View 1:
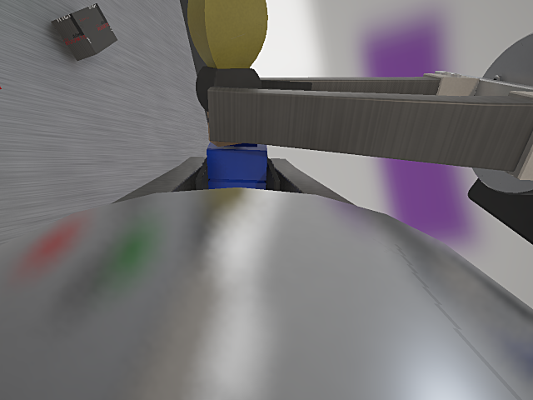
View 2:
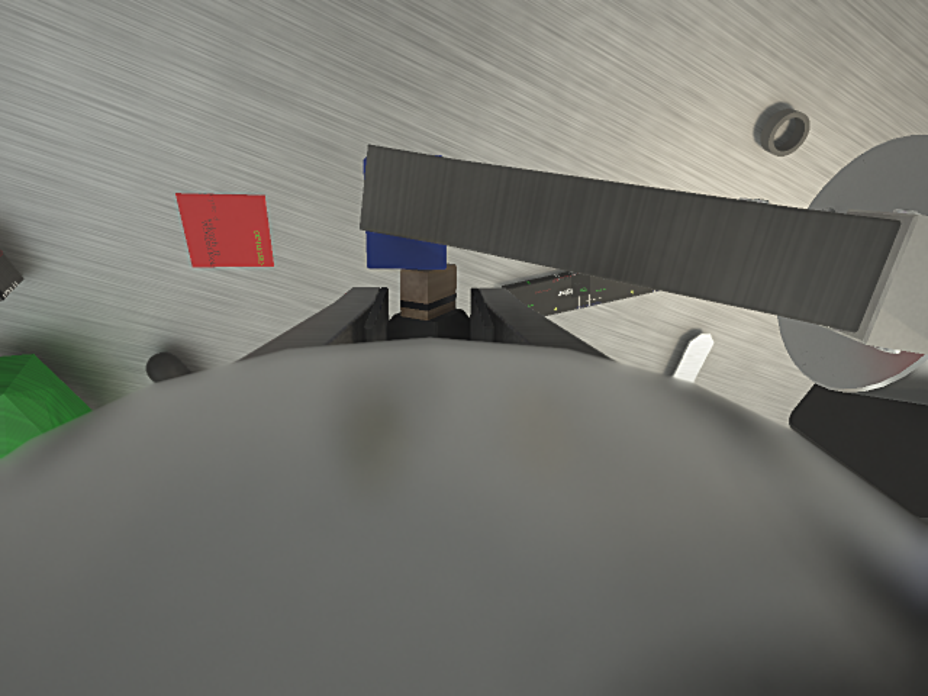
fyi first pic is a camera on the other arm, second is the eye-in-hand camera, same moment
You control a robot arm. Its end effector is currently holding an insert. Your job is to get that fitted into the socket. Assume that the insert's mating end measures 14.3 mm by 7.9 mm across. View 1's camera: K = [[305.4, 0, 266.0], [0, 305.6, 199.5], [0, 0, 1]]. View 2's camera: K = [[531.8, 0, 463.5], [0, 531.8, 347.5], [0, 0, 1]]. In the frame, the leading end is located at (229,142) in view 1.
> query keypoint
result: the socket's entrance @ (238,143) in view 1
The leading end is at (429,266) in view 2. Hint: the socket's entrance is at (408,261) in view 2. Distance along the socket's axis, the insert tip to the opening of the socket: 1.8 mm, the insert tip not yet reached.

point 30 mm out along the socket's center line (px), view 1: (238,64)
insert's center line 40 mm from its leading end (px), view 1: (227,27)
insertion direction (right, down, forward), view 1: [-0.04, 0.88, 0.46]
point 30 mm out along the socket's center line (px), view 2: (410,376)
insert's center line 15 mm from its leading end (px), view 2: (429,324)
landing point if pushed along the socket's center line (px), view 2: (429,259)
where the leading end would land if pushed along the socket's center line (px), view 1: (229,146)
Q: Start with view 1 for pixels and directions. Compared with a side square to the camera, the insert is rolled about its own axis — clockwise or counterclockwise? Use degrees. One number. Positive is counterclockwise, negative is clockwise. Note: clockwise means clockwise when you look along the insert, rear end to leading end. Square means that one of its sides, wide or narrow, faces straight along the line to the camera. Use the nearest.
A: +26
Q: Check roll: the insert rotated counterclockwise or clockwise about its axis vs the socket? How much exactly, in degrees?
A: counterclockwise, 31 deg
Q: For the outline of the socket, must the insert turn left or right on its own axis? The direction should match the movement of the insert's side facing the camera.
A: left
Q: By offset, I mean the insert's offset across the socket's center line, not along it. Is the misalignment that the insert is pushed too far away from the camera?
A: No
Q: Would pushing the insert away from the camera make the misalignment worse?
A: No
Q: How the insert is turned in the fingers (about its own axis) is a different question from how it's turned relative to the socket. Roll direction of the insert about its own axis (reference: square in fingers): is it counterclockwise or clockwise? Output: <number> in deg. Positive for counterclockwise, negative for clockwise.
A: +31
